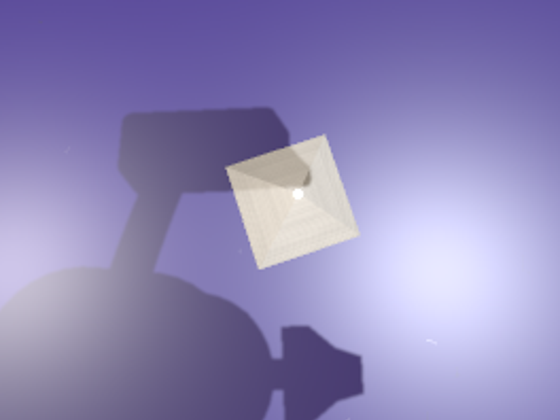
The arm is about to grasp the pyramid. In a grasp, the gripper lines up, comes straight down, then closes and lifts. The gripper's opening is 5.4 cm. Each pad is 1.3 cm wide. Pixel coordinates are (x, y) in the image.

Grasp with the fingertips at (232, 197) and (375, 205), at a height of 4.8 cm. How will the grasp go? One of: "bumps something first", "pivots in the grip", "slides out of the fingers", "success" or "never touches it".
never touches it
